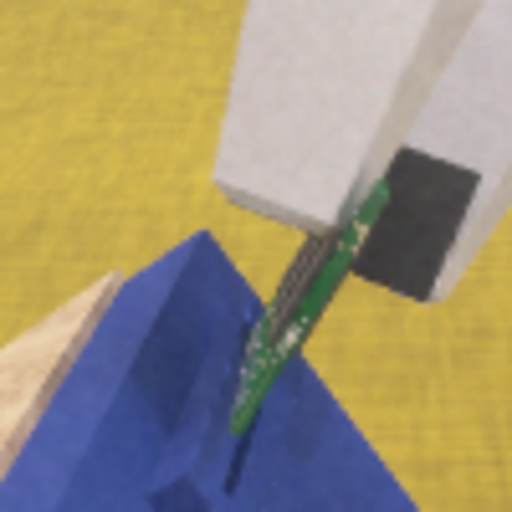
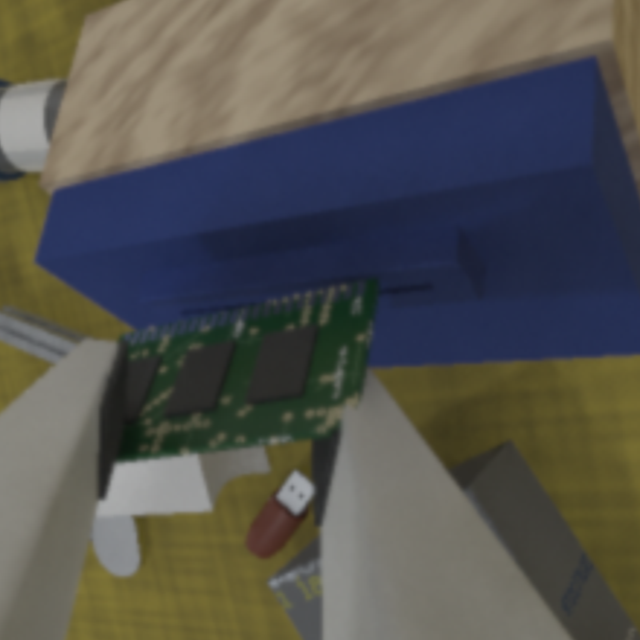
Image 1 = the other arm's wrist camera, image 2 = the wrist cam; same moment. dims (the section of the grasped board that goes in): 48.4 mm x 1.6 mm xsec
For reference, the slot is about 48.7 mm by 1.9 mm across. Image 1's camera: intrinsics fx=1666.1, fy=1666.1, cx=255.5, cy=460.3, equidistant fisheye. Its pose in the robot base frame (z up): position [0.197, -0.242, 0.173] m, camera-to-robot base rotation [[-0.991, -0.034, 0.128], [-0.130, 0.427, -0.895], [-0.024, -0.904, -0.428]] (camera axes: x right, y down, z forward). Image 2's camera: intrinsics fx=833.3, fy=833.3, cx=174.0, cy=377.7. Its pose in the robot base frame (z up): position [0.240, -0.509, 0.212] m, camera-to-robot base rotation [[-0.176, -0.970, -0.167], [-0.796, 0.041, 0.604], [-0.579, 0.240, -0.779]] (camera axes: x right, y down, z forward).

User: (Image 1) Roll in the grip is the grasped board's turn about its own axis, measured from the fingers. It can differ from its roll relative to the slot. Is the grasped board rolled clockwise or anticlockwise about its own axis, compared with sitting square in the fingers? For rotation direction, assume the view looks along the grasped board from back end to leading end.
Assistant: anticlockwise
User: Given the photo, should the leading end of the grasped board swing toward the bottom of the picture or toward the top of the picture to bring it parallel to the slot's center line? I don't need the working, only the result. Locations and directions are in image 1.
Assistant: up
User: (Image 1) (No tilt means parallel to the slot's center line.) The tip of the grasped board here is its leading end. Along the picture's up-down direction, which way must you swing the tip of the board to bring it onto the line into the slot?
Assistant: Upward
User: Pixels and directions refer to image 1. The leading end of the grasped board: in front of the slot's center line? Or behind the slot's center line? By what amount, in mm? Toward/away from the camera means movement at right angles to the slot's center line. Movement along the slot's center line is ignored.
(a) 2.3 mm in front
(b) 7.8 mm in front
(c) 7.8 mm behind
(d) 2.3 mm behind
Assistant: b
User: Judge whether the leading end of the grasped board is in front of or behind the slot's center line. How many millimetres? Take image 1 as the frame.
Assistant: in front, 7.8 mm
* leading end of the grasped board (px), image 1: [245, 380]
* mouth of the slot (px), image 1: [254, 411]
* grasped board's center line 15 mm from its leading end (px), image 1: [307, 280]
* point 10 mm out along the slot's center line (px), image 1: [316, 372]
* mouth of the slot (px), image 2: [293, 301]
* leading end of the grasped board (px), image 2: [240, 311]
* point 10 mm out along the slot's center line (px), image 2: [285, 354]
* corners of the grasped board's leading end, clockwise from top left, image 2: [123, 333], [374, 277], [377, 285], [127, 339]
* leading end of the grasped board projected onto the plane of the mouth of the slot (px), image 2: [244, 289]
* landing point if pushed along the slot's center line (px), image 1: [220, 396]
